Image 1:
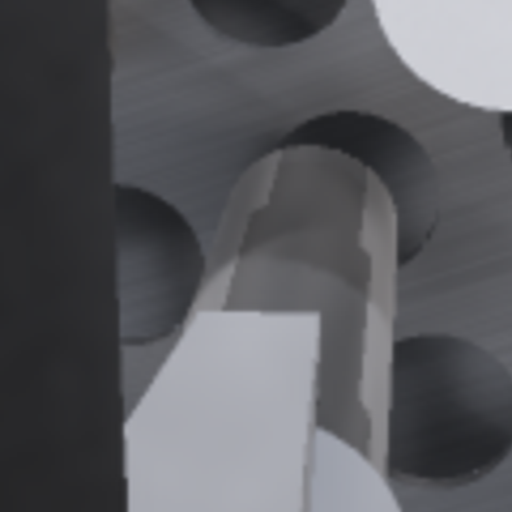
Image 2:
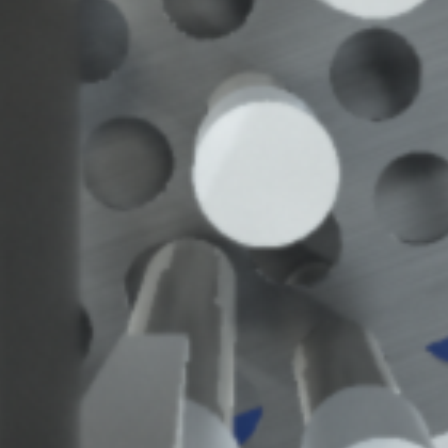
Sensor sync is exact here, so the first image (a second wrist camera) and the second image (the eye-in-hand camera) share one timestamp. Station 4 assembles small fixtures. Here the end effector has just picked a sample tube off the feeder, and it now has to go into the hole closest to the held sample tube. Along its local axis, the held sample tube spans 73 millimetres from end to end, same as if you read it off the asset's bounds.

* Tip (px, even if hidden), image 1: (311, 223)
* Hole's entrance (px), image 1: (350, 196)
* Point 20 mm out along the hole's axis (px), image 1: (331, 275)
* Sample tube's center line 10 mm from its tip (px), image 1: (303, 263)
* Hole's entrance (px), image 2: (171, 288)
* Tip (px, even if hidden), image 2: (190, 282)
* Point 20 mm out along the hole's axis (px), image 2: (165, 336)
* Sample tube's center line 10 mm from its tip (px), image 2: (186, 304)
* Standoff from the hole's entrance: 2.4 mm
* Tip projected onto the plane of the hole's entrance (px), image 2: (190, 277)
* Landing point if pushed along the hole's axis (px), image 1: (313, 215)
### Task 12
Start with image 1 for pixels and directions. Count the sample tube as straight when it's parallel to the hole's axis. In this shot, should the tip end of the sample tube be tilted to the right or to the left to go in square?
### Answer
It should be tilted to the right.
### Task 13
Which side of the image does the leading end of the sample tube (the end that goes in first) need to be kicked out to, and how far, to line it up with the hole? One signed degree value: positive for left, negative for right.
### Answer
-2°
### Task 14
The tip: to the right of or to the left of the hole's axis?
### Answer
Left
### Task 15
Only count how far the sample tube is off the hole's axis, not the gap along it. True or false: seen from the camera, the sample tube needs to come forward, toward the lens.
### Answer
True
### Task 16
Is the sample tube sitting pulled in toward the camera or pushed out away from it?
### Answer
Pushed out away from the camera, 2.5 mm.
